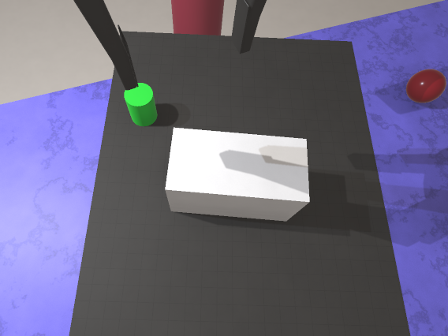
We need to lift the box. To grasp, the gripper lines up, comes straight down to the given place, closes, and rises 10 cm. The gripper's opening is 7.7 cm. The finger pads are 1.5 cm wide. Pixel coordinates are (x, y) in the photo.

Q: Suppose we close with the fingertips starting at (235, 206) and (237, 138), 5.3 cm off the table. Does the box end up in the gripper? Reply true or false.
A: true
